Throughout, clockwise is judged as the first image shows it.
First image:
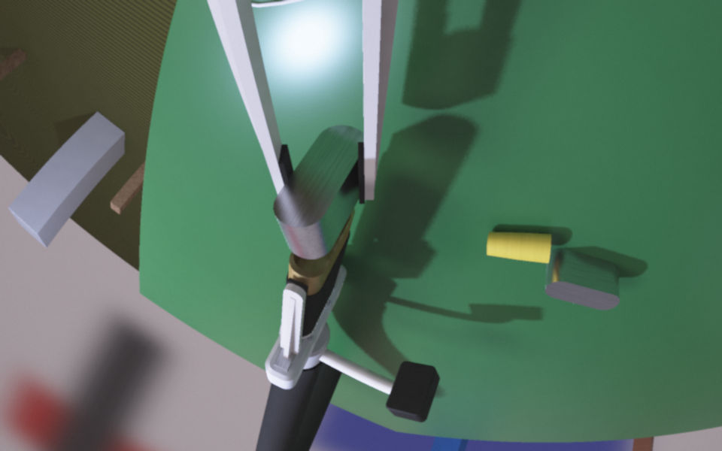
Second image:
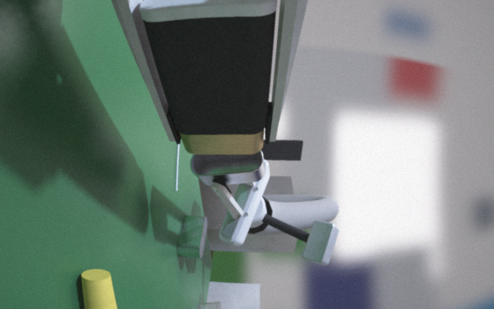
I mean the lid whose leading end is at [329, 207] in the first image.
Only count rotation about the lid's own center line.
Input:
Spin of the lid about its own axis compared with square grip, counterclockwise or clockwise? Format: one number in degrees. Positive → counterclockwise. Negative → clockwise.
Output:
-25
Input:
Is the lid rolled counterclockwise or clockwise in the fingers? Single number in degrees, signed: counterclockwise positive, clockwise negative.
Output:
-25
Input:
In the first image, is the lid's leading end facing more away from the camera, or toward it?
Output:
away
